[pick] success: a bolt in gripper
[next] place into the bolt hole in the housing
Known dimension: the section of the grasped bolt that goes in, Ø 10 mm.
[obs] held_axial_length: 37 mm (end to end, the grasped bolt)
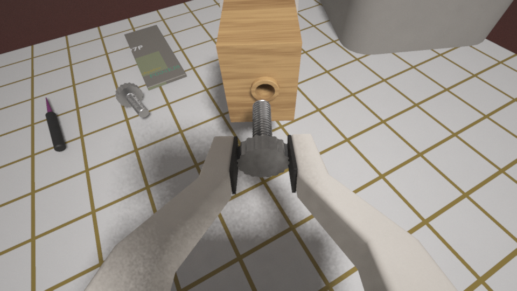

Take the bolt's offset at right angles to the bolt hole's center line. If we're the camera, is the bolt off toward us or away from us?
toward us
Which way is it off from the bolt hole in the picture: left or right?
Left
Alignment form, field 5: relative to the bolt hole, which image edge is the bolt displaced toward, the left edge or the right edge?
Left edge
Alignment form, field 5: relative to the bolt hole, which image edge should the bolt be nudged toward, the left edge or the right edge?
Right edge
